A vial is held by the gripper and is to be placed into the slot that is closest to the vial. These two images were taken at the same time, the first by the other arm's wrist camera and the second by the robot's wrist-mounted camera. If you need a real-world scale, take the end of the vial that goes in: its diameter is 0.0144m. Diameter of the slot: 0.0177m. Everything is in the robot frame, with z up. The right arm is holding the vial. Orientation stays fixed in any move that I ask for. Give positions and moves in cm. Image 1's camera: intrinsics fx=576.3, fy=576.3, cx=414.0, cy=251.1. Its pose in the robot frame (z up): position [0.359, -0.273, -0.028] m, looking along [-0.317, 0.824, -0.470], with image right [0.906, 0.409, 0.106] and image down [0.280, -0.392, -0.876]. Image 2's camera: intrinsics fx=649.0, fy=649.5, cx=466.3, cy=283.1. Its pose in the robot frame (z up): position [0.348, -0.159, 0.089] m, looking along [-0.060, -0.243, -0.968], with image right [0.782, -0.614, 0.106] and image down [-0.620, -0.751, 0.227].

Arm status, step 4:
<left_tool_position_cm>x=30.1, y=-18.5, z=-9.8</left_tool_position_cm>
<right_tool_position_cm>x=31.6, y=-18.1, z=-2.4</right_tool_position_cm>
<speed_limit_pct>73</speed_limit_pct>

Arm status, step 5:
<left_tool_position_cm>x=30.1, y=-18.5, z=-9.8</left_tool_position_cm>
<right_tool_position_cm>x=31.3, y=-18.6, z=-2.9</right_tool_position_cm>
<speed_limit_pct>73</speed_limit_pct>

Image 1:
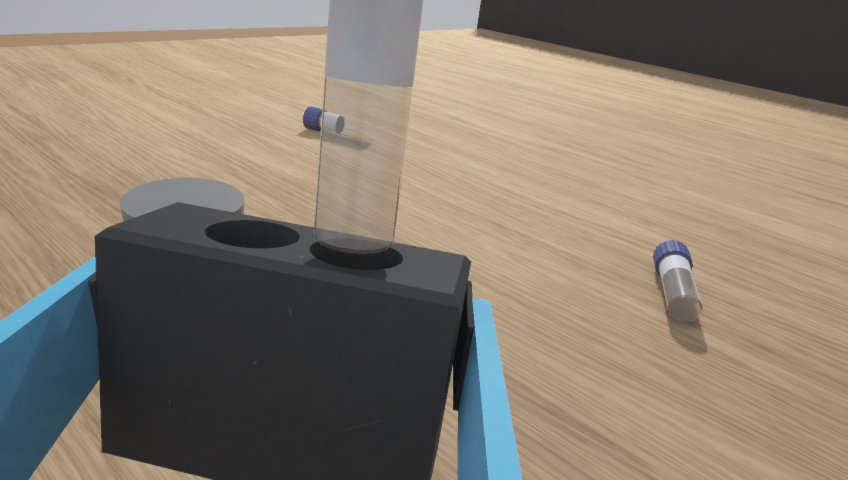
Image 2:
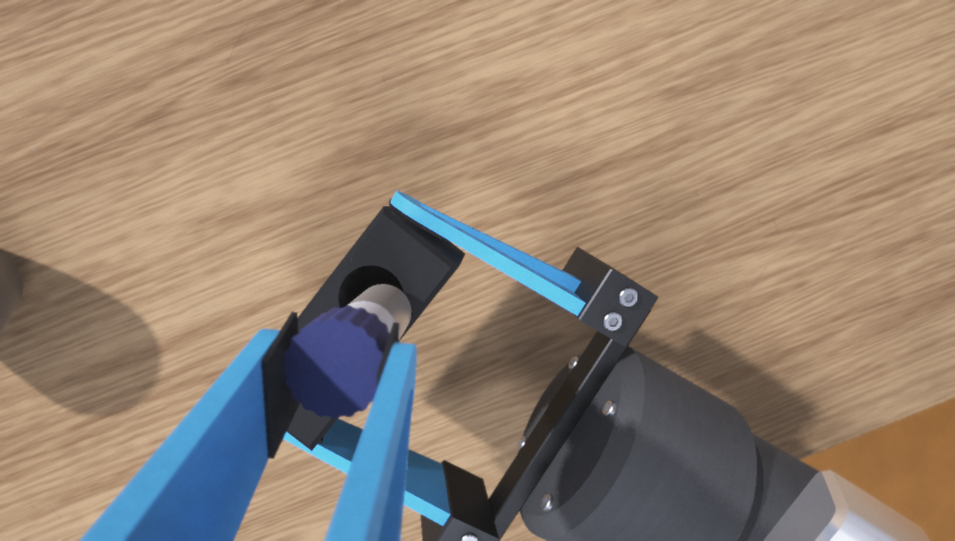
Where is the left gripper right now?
x=30.1, y=-18.5, z=-9.8
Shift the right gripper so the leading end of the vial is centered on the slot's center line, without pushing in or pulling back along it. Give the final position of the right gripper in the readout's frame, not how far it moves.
x=31.2, y=-18.1, z=-3.0
